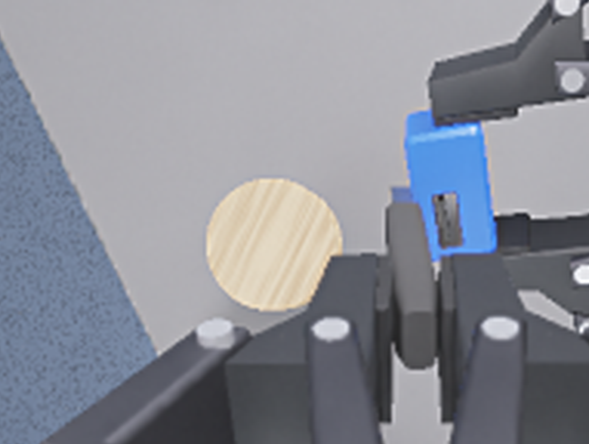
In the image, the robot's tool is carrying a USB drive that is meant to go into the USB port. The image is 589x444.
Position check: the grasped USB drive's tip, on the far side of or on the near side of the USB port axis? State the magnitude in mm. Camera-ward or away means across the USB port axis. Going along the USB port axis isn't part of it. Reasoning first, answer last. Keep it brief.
Leading end at (401, 212), USB port at (448, 221)
Gap along the axis ≈ 4.0 mm
Pushed straight in, it lands at (401, 205)
Its miss has a component of 16.4 px to the near side
Scale that way ≈ 4.26 px/mm
Offset = 16.4 / 4.26 = 3.8 mm
Final answer: near side, 3.8 mm
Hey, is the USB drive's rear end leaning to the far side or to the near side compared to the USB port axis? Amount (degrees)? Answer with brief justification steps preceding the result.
Leading end at (401, 212)
50 mm back along its center line: (417, 328)
If it were straight, that would be at (395, 323)
The difference has a component of 6.2 px to the far side
At about 5.48 px/mm, that's 6.2 / 5.48 = 1.1 mm
Its rear end leans asin(1.1 / 50) = 1° that way, so its leading end points to the near side
Final answer: far side, 1°
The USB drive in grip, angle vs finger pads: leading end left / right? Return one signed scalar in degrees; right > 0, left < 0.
-4
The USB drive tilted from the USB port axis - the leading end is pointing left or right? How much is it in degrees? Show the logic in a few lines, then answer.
Leading end at (401, 212)
50 mm back along its center line: (417, 328)
If it were straight, that would be at (395, 323)
The difference has a component of 22.0 px right
At about 6.24 px/mm, that's 22.0 / 6.24 = 3.5 mm
Its rear end leans asin(3.5 / 50) = 4° that way, so its leading end points left
Final answer: left, 4°
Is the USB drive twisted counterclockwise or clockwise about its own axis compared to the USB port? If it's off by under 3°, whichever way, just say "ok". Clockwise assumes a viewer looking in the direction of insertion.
clockwise
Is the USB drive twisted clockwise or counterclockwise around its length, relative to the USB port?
clockwise
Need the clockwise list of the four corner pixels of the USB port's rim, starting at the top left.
(432, 196), (455, 192), (462, 245), (440, 248)
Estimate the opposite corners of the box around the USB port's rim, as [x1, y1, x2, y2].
[432, 192, 462, 248]
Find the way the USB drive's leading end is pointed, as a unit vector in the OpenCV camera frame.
[-0.05, -0.47, 0.88]
